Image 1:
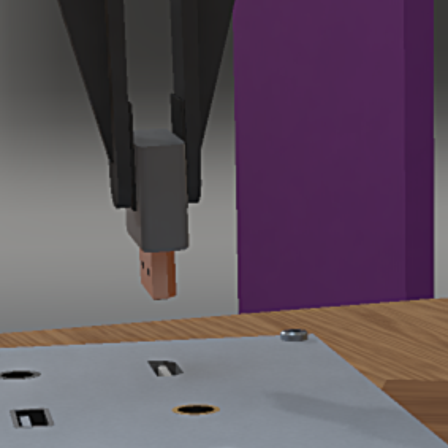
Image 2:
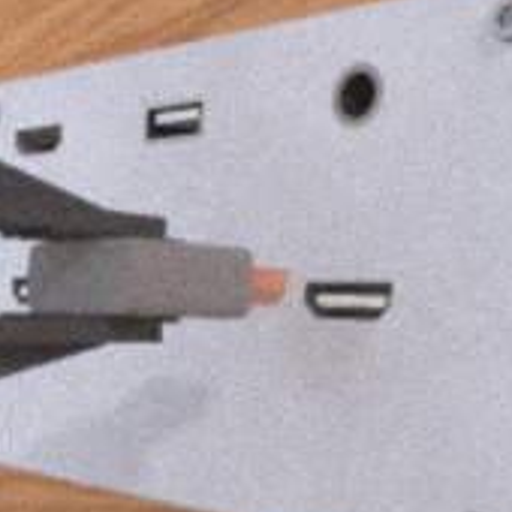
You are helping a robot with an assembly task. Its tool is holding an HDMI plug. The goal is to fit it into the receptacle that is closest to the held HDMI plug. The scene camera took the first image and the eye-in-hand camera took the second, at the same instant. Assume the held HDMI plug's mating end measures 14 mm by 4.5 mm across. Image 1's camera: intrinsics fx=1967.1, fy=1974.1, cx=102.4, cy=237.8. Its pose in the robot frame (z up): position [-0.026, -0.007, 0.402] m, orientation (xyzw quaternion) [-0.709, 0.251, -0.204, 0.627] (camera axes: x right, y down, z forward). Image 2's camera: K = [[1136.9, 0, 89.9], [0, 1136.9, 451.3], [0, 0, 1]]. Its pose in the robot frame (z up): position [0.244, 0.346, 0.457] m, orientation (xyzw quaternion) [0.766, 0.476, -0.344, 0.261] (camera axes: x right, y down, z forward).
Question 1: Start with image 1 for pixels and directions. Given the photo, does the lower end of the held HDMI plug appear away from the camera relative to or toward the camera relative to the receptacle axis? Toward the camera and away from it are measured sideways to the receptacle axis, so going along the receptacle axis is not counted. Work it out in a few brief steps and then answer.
Image 1: leading end at (159, 291), receptacle at (165, 368)
Image 2: leading end at (250, 288), receptacle at (346, 300)
Let g be the gap along the axis, d the offset away from image 1's camera, and s the offset to the right in image 1
s ≈ -0.8 mm
In image 1 it looks 13.5 mm out along the axis: 0.98 g + 0.2 d = 13.5
In image 2 it looks 12.2 mm out along the axis: 0.62 g - 0.78 d + 0.11 s = 12.2
Solving: g = 14.6 mm, d = -4.1 mm
Answer: Toward

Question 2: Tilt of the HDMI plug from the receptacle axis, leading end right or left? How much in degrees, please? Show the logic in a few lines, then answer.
Leading end at (159, 291)
20 mm back along its center line: (154, 179)
If it were straight, that would be at (156, 178)
The difference has a component of 2.3 px left
At about 5.72 px/mm, that's 2.3 / 5.72 = 0.4 mm
Its tail end leans asin(0.4 / 20) = 1° that way, so its leading end points right
Answer: Right, 1 deg

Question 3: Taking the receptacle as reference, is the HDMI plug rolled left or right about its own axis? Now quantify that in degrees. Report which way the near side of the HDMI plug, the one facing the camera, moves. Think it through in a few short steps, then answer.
Across its leading end, its midline runs from (146, 292) to (171, 290)
Matched to the receptacle, that would run from (146, 292) to (172, 290)
So it's rolled about 1° right
Answer: Right, 1 deg
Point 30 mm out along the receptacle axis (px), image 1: (162, 201)
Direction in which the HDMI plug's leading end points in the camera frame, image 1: [0.05, 0.98, 0.19]
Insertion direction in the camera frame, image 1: [0.03, 0.99, 0.13]
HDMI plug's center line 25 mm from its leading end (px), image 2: (92, 278)
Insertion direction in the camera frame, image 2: [0.78, -0.07, 0.63]
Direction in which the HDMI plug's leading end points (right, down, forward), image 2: [0.81, -0.04, 0.58]
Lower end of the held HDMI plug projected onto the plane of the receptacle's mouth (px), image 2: (323, 289)
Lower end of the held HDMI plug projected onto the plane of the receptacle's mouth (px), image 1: (161, 372)
